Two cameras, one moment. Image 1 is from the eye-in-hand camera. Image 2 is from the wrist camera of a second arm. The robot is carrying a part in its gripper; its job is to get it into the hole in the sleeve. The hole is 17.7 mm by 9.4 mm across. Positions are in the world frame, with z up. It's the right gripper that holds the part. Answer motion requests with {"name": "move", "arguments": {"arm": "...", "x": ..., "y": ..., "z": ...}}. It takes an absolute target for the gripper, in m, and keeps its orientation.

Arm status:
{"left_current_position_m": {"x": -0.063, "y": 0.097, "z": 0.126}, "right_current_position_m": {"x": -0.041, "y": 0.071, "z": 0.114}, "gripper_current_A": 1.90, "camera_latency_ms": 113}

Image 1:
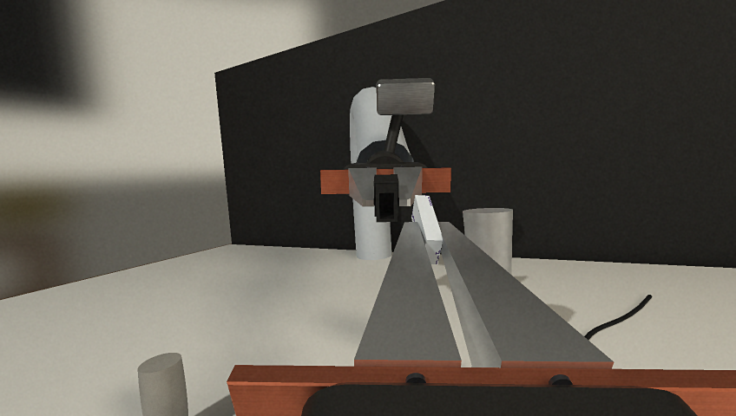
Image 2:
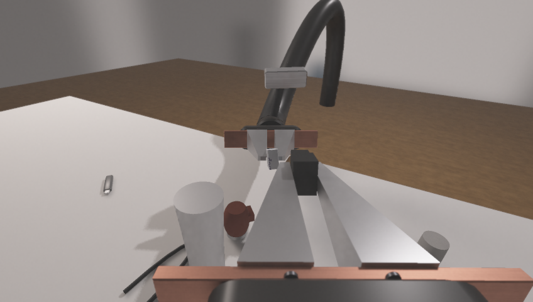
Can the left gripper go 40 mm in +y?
{"name": "move", "arguments": {"arm": "left", "x": -0.063, "y": 0.137, "z": 0.126}}

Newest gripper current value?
1.90 A
